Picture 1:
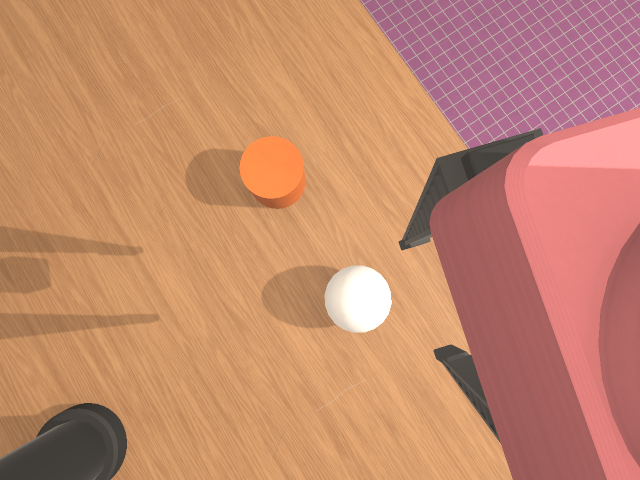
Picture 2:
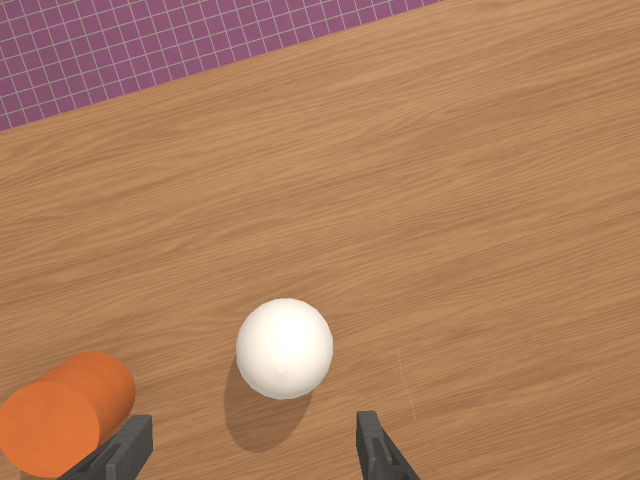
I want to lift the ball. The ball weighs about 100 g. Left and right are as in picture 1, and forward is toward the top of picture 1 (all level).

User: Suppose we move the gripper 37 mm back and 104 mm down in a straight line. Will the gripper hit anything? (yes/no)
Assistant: no
